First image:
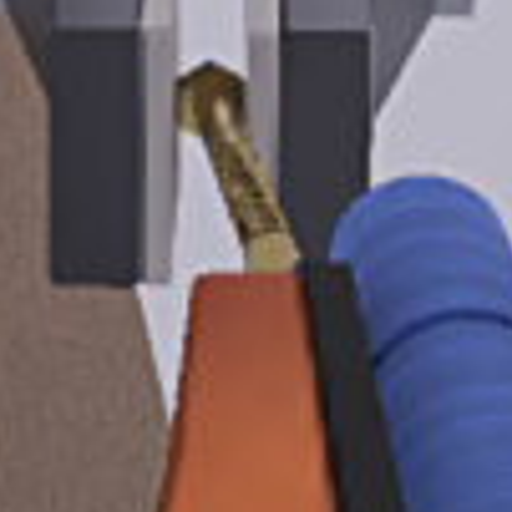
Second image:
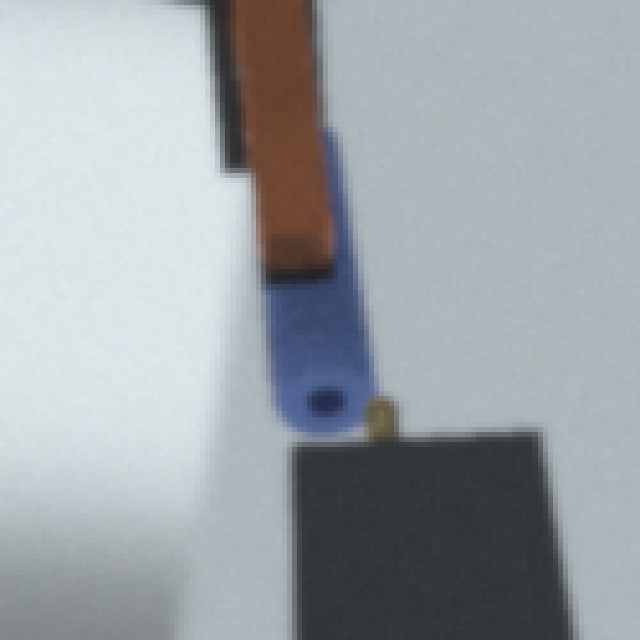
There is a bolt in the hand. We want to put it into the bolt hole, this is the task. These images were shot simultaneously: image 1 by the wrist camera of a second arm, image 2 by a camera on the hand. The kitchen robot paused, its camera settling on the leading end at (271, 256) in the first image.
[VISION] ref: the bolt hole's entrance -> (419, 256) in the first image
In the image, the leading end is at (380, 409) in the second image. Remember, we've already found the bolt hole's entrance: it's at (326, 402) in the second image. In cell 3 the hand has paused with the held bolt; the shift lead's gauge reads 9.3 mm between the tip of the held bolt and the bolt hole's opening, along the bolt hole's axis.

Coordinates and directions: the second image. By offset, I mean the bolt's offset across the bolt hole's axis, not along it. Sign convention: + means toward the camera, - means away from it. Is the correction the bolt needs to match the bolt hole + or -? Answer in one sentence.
The correction is -.

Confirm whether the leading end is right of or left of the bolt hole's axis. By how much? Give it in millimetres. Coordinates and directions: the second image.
4.6 mm right

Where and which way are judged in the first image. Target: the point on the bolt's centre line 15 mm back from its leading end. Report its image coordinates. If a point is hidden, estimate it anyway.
(229, 149)

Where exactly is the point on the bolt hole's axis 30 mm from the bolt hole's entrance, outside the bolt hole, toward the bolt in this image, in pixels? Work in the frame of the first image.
(363, 66)

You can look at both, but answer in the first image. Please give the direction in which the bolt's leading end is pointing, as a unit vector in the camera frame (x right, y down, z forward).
[0.13, 0.22, -0.97]

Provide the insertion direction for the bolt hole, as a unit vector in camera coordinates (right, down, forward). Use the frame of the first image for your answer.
[0.00, 0.18, -0.98]

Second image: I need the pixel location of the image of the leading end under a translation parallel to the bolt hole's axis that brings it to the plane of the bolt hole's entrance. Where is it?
(369, 338)

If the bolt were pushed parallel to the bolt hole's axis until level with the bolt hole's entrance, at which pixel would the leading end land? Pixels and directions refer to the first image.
(281, 330)

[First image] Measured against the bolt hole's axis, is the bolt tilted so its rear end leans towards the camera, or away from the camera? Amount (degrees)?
4.1° towards

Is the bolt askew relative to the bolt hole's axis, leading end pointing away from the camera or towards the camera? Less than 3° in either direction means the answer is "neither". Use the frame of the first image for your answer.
Away
